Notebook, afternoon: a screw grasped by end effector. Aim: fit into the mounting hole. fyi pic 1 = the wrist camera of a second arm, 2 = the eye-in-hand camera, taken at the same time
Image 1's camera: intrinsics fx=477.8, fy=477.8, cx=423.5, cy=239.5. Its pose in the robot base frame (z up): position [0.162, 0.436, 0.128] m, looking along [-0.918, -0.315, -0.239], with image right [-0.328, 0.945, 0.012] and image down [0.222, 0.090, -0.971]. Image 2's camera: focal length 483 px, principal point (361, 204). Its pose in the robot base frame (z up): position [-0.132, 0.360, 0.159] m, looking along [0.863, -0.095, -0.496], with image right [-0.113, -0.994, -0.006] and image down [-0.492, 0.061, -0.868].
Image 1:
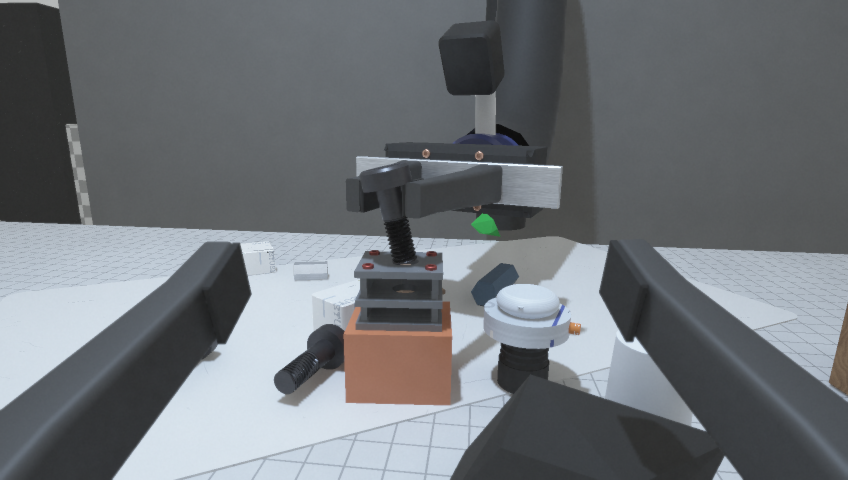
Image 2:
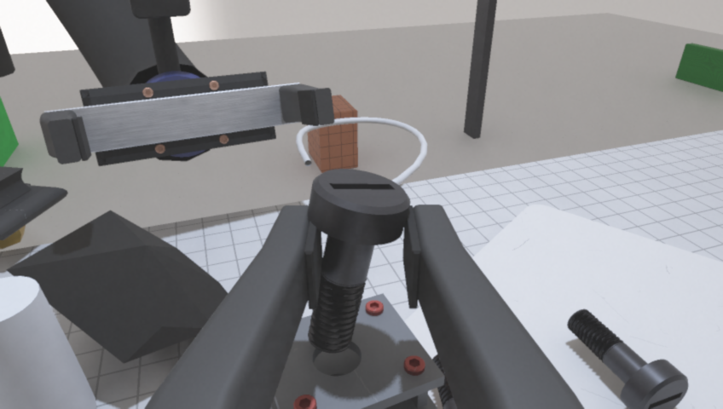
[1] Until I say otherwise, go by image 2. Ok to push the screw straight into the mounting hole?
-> No. Swing the screw's upper end 12.2° left and 4.1° to the near side, pivoting on its lower end. Move the screw 2 mm right and 5 mm to the near side. Then slide it straight in.
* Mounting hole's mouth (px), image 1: (405, 261)
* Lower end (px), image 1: (405, 260)
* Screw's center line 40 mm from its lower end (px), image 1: (385, 177)
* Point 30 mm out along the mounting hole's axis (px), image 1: (405, 199)
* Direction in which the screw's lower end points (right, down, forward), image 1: [0.21, 0.95, 0.22]
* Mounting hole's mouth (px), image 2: (337, 356)
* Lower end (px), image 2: (329, 338)
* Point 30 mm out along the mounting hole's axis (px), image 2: (333, 262)
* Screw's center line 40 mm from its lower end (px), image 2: (359, 204)
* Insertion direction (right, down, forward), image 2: [0.01, 0.87, 0.50]
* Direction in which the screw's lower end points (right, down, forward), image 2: [-0.20, 0.89, 0.41]
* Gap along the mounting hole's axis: 2 mm
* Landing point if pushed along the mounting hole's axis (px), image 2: (329, 343)
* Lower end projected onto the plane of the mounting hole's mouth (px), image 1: (405, 264)

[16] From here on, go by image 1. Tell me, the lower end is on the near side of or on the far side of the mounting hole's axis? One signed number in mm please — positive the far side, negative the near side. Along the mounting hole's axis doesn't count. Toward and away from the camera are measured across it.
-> -5

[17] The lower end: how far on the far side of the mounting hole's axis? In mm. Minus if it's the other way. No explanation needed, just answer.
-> -5
